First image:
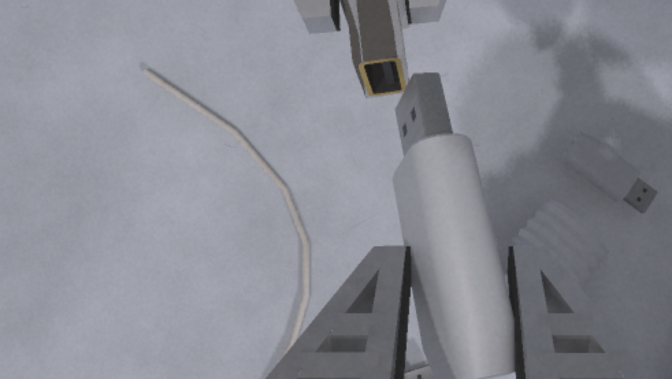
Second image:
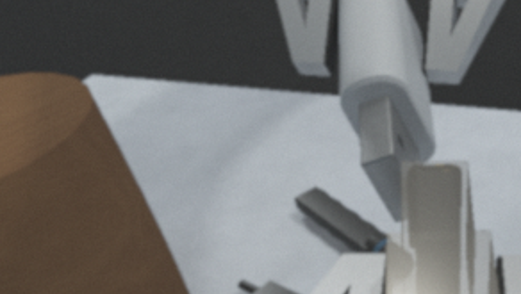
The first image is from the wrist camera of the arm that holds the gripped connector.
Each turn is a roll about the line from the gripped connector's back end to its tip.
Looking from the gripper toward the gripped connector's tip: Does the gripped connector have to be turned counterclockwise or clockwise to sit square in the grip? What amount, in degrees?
19 deg counterclockwise

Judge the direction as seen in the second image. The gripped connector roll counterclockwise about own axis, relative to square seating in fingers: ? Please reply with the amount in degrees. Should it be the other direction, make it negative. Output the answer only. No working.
19

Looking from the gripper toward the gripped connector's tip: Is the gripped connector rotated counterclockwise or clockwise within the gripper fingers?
Clockwise
